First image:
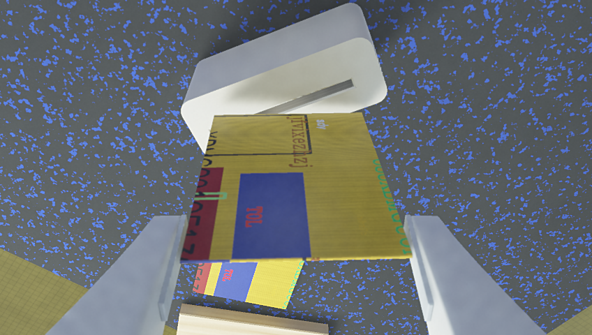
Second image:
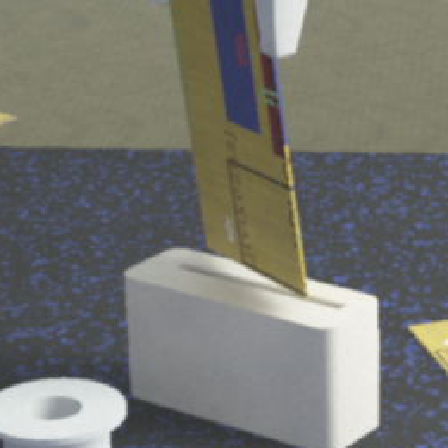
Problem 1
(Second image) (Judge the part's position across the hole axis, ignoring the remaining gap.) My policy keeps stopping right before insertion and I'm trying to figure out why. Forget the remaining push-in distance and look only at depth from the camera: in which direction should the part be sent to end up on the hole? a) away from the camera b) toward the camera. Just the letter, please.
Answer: b
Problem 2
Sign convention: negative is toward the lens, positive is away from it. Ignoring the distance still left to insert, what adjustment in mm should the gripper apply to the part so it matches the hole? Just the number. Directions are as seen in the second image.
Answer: -2.8
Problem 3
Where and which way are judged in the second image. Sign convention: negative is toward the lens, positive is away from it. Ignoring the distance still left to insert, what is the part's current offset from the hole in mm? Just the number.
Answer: 2.8
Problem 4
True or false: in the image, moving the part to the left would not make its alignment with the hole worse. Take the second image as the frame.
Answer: False
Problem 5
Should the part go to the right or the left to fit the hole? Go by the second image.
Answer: It should go to the right.
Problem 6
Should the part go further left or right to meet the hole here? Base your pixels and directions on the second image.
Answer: right
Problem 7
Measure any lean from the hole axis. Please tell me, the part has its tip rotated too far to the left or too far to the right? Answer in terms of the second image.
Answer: Too far to the right.
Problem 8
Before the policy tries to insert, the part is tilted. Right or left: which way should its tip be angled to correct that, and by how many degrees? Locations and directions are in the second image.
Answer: Left, 6.0 degrees
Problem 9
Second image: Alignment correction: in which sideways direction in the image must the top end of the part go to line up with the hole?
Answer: Right
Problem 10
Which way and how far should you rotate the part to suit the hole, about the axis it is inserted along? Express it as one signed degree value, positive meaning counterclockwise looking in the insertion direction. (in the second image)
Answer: +21.9°
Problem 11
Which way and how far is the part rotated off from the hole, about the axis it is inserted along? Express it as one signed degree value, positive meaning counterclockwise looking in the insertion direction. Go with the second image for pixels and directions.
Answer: -21.9°
